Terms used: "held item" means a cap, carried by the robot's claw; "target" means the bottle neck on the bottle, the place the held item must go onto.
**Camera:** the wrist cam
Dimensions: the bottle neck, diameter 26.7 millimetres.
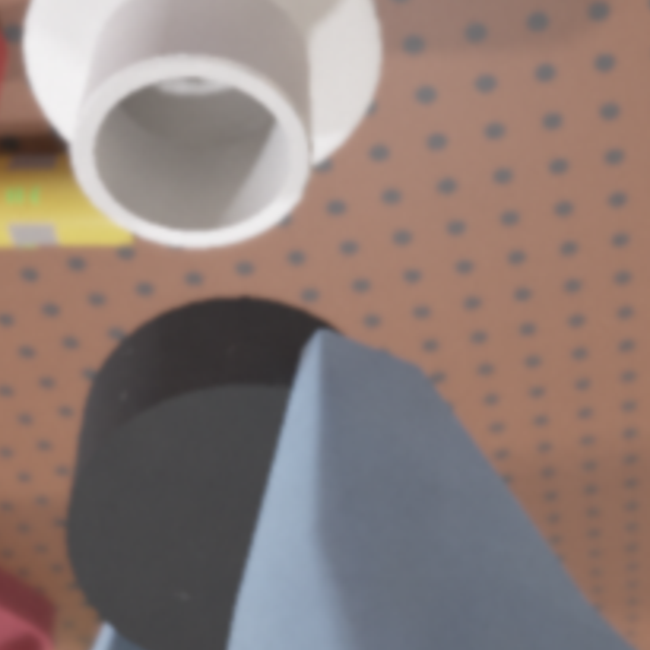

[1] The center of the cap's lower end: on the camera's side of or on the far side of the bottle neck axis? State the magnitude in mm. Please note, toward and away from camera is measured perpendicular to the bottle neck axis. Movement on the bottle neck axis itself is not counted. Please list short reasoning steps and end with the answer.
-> Leading end at (234, 434), bottle neck at (191, 159)
Gap along the axis ≈ 30.1 mm
Pushed straight on, it lands at (242, 231)
Its miss has a component of 69.0 px away from the camera
Scale that way ≈ 6.78 px/mm
Offset = 69.0 / 6.78 = 10.2 mm
Final answer: 10.2 mm to the far side
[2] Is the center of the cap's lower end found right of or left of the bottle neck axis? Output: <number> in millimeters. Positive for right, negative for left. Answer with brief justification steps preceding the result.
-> Leading end at (234, 434), bottle neck at (191, 159)
Gap along the axis ≈ 30.1 mm
Pushed straight on, it lands at (242, 231)
Its miss has a component of 55.9 px right
Scale that way ≈ 8.86 px/mm
Offset = 55.9 / 8.86 = 6.3 mm
Final answer: 6.3
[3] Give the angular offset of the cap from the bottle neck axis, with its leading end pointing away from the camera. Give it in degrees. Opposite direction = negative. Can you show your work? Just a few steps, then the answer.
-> If it were straight, the cap would be seen about 52° from end-on
It's seen about 31° from end-on
Its rear end leans 52 - 31 = 21° towards the camera, so its leading end points away from the camera
Final answer: 21
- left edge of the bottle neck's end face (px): (75, 153)
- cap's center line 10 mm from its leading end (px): (238, 491)
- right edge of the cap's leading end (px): (384, 441)
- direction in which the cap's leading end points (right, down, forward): [-0.04, -0.53, 0.85]
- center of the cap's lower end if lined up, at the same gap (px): (172, 361)
